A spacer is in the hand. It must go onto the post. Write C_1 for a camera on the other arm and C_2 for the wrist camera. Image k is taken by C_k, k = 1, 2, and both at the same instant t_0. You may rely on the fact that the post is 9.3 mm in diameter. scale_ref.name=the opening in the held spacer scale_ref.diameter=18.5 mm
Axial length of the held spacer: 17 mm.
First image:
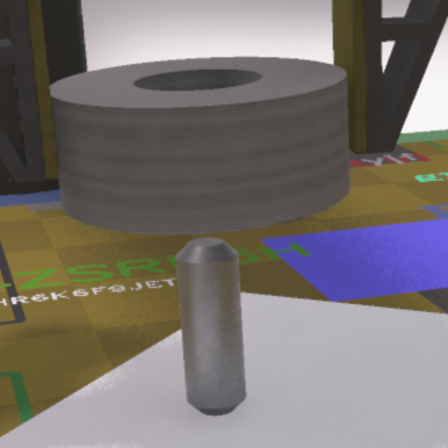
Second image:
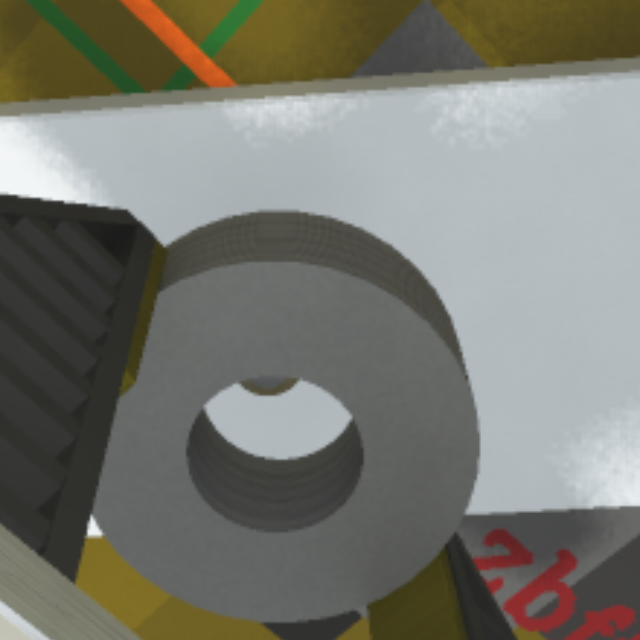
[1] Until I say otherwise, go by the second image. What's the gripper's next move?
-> Swing the spacer's back end 2° right, pivoting on its leading end. Then guide it straight on.
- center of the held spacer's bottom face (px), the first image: [207, 194]
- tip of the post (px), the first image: [206, 242]
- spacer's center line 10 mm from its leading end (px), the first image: [201, 126]
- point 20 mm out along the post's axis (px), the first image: [197, 106]
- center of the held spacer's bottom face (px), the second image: [279, 389]
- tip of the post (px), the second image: [267, 368]
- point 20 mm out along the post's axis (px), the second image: [266, 442]
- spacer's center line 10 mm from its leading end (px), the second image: [276, 427]
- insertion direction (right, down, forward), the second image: [0.01, -0.49, 0.87]
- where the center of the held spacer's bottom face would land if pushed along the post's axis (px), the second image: [279, 365]
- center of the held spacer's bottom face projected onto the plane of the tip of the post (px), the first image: [209, 239]

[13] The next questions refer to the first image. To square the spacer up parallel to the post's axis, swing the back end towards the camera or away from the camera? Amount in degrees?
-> 2° away

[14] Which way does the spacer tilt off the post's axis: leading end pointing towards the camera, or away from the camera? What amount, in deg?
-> 2° away
